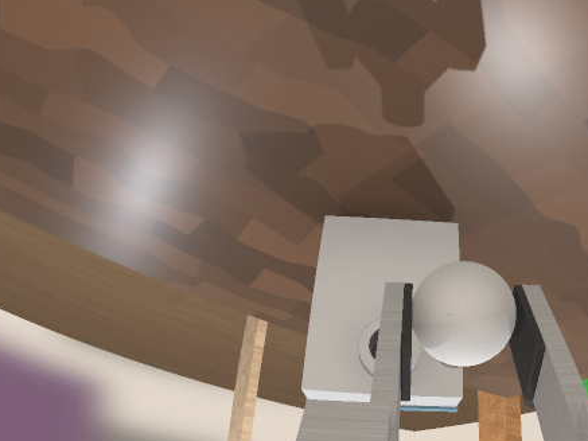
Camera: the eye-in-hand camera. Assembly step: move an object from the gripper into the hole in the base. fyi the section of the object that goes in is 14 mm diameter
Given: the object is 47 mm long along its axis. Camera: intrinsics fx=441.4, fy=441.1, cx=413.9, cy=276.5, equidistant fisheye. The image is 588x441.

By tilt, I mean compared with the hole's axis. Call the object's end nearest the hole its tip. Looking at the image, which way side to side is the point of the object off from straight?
Right

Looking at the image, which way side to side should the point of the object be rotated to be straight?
Left
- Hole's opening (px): [389, 345]
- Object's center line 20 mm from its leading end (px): [459, 329]
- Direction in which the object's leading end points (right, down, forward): [-0.01, 0.49, 0.87]
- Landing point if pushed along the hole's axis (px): [450, 357]
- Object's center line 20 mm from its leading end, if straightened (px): [463, 329]
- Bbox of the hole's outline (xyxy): [368, 326, 410, 365]
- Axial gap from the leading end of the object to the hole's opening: 7.5 mm
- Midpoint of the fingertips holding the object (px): [461, 309]

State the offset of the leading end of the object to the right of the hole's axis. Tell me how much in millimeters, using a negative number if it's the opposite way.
22.7

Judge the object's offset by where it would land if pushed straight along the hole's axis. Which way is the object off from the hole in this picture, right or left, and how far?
Right, 22.7 mm
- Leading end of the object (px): [453, 350]
